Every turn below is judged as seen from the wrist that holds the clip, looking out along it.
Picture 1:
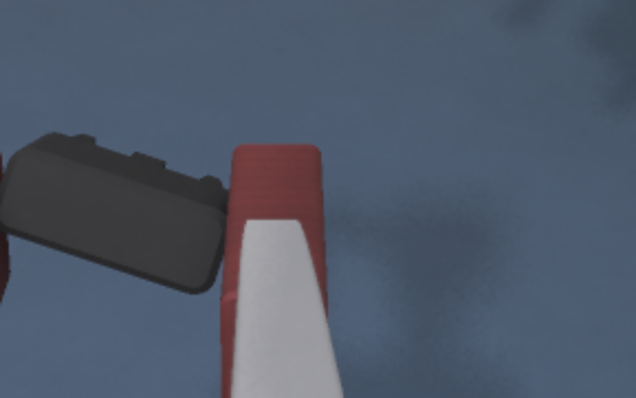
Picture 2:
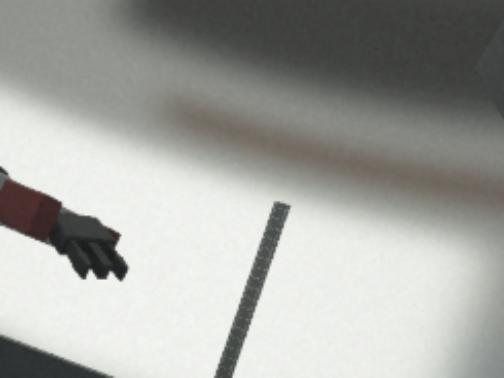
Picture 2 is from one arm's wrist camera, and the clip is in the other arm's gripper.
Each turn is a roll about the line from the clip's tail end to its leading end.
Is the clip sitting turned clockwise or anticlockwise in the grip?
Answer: Clockwise
